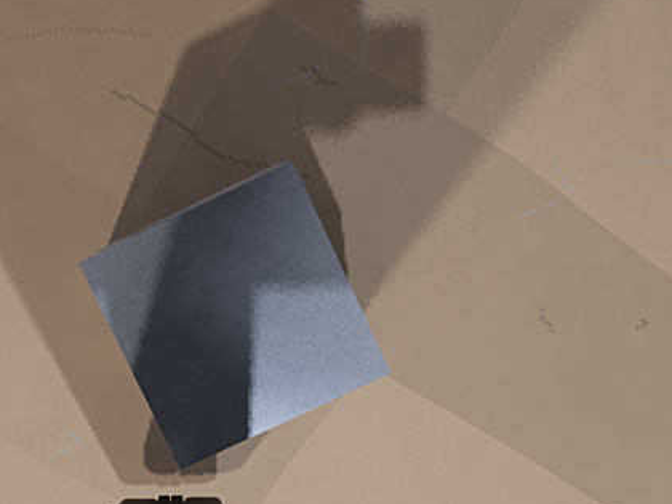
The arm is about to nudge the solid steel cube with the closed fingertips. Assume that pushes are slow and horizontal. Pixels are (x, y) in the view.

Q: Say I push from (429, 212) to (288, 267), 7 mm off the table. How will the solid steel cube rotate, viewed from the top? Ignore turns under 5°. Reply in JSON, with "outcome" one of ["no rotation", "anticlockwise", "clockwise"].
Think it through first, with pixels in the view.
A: In the view, it goes mostly left.
The center of mass is at (233, 301). Projected to the push's height, it's at (231, 293).
The push's line passes through the center of mass.
Pushing left, through the center of mass, slides it with almost no turn.
Answer: {"outcome": "no rotation"}
